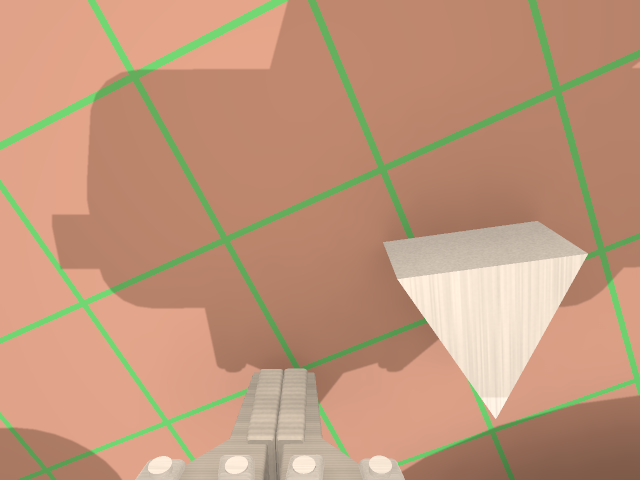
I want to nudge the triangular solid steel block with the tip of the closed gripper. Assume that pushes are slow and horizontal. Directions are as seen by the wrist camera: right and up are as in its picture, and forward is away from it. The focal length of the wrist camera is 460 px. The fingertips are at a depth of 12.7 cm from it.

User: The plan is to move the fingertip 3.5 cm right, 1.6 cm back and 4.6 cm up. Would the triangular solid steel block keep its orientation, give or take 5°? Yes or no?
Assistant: No

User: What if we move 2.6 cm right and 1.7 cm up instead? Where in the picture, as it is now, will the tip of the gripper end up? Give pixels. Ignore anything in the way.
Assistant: [379, 339]

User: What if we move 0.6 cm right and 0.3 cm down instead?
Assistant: [307, 409]
